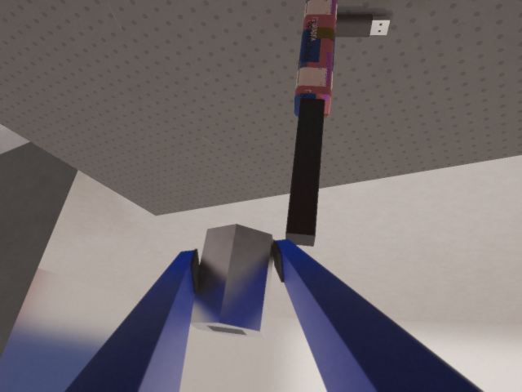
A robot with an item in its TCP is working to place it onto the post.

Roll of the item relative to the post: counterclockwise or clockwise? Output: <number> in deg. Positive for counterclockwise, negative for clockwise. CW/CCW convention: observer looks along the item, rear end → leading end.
2
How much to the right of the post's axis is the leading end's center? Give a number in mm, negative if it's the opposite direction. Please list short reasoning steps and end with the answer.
Leading end at (242, 238), post at (300, 240)
Gap along the axis ≈ 7.1 mm
Pushed straight on, it lands at (244, 222)
Its miss has a component of 57.0 px left
Scale that way ≈ 2.36 px/mm
Offset = 57.0 / 2.36 = 24.2 mm
Answer: -24.2
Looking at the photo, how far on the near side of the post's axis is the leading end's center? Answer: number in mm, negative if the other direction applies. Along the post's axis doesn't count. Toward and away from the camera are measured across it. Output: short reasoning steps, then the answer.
Leading end at (242, 238), post at (300, 240)
Gap along the axis ≈ 7.1 mm
Pushed straight on, it lands at (244, 222)
Its miss has a component of 10.2 px to the near side
Scale that way ≈ 0.92 px/mm
Offset = 10.2 / 0.92 = 11.1 mm
Answer: 11.1
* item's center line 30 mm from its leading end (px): (229, 314)
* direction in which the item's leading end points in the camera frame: [0.13, -0.89, 0.44]
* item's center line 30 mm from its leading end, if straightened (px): (229, 314)
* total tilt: 0 degrees
